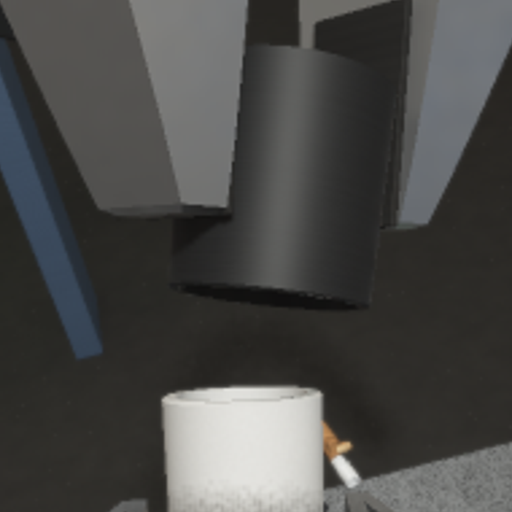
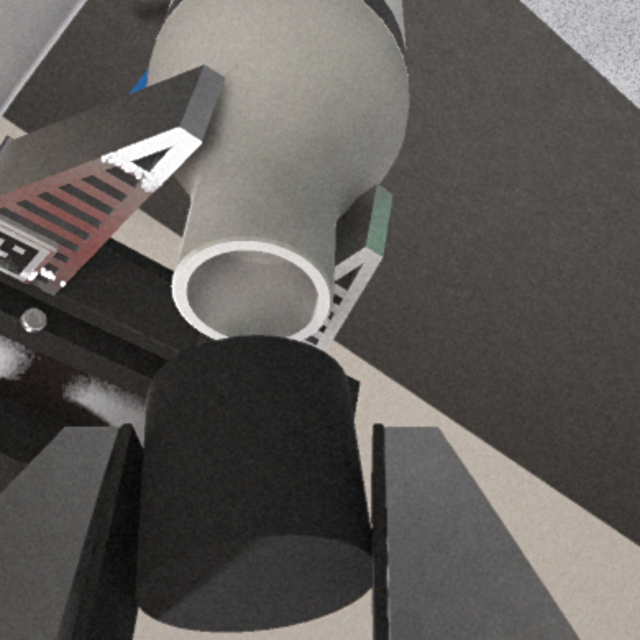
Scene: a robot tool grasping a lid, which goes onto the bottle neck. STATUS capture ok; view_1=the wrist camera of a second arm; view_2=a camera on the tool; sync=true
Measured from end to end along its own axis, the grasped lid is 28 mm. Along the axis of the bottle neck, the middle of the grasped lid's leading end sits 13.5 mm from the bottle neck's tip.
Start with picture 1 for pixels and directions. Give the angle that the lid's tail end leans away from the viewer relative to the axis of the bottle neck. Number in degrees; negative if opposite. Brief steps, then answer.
If it were straight, the lid would be seen about 91° from end-on
It's seen about 95° from end-on
Its tail end leans 95 - 91 = 4° away from the viewer, so its leading end points toward the viewer
So: 4
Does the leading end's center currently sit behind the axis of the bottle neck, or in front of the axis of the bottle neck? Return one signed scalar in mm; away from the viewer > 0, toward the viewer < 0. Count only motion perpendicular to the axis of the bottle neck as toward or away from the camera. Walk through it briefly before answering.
Picture 1: leading end at (268, 299), bottle neck at (242, 393)
Picture 2: leading end at (249, 396), bottle neck at (252, 298)
Let g be the gap along the axis, d the offset away from picture 1's camera, and s the offset to the right in picture 1
s ≈ 4.3 mm
In picture 1 it looks 13.0 mm out along the axis: 1.0 g + 0.1 d = 13.0
In picture 2 it looks 13.9 mm out along the axis: 0.72 g - 0.6 d + 0.35 s = 13.9
Solving: g = 13.5 mm, d = -4.5 mm
So: -4.5
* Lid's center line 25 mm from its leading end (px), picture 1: (288, 109)
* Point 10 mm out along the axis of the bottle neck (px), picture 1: (239, 325)
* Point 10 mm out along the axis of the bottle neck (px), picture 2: (245, 350)
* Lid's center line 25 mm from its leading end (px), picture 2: (258, 567)
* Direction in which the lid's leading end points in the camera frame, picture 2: [-0.14, -0.74, 0.66]
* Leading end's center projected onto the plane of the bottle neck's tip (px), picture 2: (258, 326)
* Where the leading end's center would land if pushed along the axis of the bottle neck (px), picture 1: (271, 395)
